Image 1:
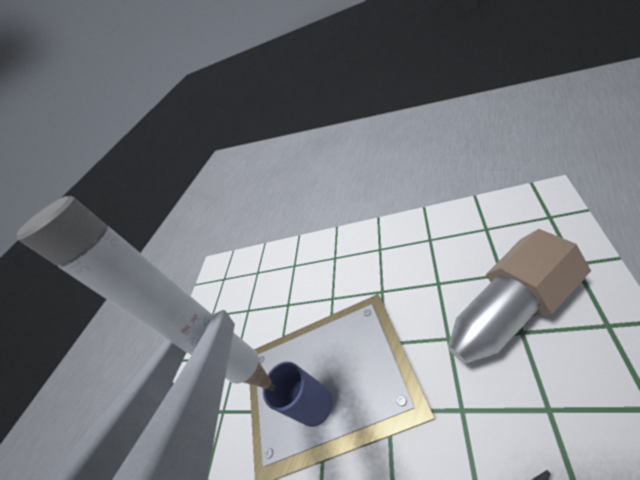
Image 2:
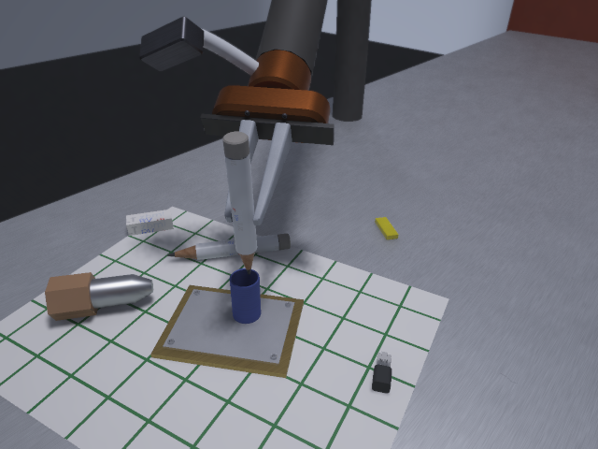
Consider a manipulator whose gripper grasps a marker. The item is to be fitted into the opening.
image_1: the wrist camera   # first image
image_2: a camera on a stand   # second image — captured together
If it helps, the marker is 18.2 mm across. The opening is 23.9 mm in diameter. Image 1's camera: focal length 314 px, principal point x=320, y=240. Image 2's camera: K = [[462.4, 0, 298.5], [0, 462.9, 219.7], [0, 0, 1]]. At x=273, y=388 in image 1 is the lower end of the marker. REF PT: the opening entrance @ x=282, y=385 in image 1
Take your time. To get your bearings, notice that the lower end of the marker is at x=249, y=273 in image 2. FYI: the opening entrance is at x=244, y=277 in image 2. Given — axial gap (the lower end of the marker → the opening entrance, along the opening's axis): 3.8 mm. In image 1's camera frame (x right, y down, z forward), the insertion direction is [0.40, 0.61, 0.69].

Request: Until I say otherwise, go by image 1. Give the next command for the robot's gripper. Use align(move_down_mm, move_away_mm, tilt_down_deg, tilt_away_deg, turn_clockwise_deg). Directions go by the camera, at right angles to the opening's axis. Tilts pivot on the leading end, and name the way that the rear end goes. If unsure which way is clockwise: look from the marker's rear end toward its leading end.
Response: align(-4.0, -1.6, 4, -4, 0)

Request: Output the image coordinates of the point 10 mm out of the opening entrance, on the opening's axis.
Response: x=274, y=379

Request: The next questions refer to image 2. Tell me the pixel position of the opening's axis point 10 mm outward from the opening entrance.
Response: x=243, y=269

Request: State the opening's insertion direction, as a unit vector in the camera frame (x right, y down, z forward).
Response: [-0.01, 0.84, 0.55]

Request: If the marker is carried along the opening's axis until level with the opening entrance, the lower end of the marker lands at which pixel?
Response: x=249, y=277

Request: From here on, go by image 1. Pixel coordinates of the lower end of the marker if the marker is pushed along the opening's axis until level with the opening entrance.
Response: x=277, y=390

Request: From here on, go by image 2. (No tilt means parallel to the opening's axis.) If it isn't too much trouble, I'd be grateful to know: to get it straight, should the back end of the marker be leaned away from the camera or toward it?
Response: Away
